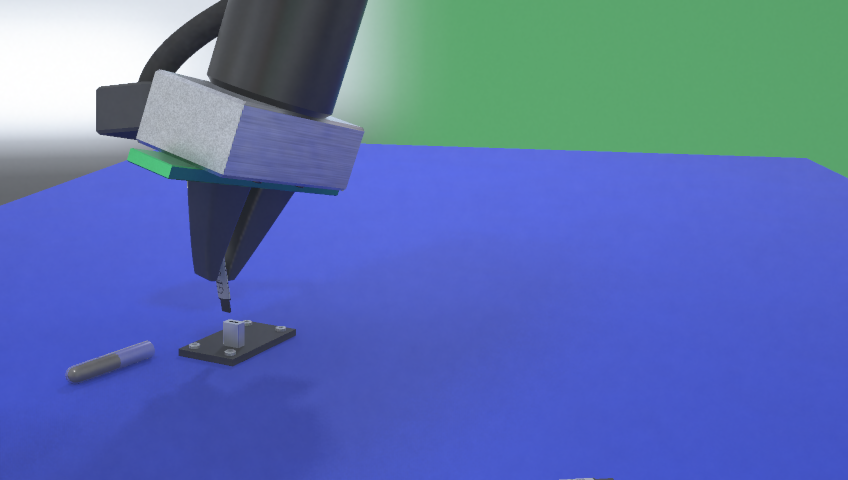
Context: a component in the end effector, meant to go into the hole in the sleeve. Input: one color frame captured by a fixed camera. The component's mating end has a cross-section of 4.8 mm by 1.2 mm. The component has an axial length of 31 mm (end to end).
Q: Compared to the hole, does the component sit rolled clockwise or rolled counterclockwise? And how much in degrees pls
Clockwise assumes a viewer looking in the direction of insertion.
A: Hard to tell from this view: somewhere between 38° clockwise and 8° counterclockwise. I'd look again from closer, or from another side.
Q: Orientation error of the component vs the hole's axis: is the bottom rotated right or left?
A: Right
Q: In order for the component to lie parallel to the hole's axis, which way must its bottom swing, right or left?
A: Left
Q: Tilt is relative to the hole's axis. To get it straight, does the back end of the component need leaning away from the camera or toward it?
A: Away from the camera
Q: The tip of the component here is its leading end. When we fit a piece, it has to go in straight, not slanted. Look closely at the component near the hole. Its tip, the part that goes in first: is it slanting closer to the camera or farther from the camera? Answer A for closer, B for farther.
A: B
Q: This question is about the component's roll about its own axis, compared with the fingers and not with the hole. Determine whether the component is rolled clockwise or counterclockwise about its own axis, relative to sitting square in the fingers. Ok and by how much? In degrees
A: Unclear from this view: probably between 4° clockwise and 42° counterclockwise. I'd look again from closer, or from another side.
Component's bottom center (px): (226, 311)
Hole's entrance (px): (233, 321)
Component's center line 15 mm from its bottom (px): (222, 284)
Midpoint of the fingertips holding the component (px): (214, 277)
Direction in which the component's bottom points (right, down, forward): [0.05, 0.90, 0.43]
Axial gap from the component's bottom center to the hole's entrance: 4.6 mm
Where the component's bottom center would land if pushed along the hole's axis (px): (226, 320)
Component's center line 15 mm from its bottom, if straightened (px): (226, 281)
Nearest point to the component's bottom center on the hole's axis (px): (233, 312)
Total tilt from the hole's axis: 14°
